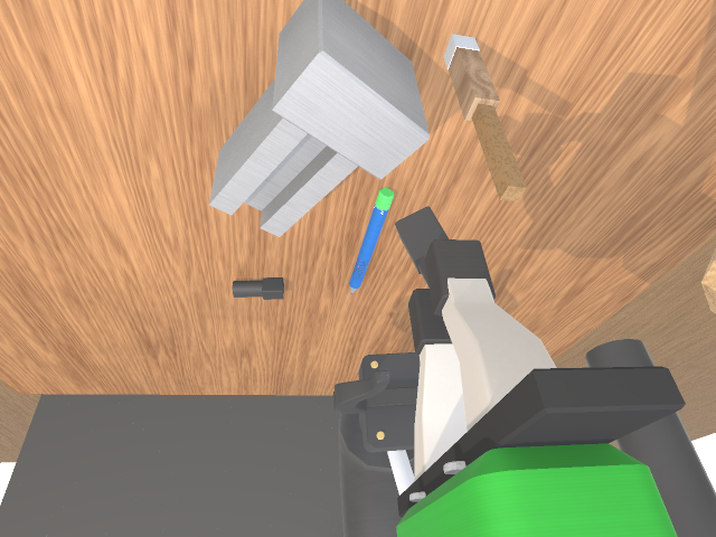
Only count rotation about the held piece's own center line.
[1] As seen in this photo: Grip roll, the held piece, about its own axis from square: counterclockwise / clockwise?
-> counterclockwise
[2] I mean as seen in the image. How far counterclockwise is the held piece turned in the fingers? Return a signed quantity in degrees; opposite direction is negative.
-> 23.8
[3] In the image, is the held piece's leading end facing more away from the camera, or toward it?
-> away
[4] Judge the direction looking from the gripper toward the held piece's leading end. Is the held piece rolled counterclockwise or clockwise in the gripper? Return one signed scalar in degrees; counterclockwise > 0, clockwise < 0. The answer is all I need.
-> 23.8
